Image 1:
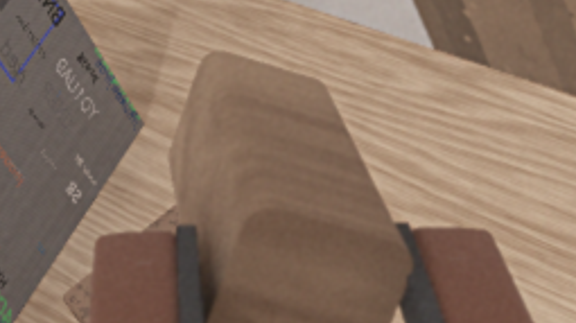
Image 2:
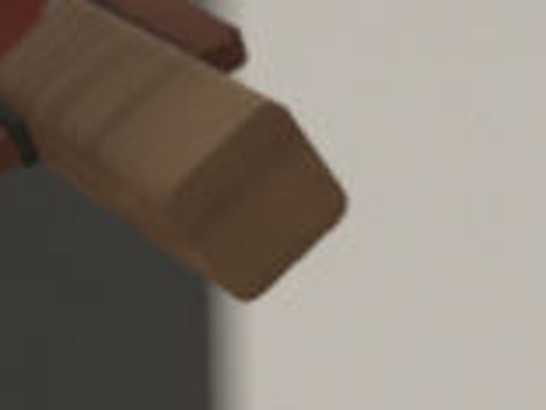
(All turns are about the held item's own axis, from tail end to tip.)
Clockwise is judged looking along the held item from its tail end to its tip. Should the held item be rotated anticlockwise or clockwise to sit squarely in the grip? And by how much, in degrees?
Anticlockwise, 19 degrees

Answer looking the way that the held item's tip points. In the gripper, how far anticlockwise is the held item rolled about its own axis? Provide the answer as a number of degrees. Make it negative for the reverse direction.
-19
